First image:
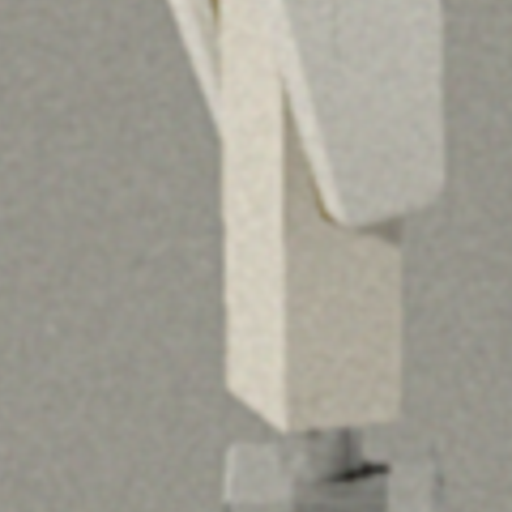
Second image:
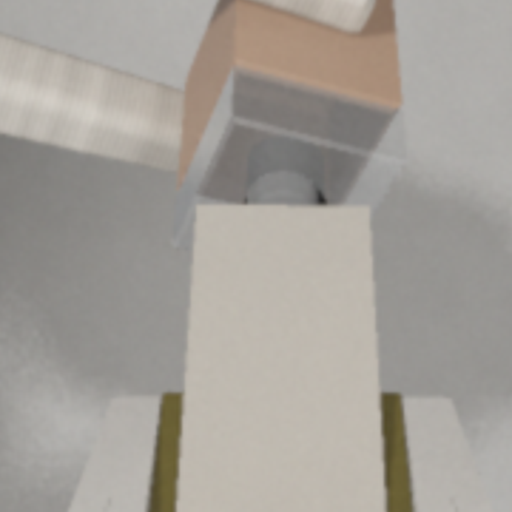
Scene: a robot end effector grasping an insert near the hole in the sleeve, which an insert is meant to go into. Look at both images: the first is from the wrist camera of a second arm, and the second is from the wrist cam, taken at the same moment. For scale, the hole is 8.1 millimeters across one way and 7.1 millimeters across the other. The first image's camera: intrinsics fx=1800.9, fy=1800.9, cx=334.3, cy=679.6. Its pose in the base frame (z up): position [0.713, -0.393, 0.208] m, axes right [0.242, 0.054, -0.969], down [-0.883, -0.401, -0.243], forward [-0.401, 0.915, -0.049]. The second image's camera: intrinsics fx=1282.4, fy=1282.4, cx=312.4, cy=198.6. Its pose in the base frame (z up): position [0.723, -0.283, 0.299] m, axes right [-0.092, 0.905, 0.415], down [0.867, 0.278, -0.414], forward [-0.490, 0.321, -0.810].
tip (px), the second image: (283, 194)
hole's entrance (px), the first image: (334, 469)
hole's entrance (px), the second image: (285, 208)
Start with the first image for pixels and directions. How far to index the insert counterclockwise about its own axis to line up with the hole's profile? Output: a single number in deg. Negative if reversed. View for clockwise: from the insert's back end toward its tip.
-19
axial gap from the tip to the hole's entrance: 0.2 mm
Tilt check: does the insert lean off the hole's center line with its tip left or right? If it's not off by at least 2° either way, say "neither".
neither
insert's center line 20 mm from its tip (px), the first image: (310, 225)
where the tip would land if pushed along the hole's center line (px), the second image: (283, 193)
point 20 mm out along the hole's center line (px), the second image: (284, 398)
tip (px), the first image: (312, 470)
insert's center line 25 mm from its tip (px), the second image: (281, 441)
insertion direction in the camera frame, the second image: [-0.01, -0.74, 0.67]
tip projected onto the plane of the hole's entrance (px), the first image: (312, 472)
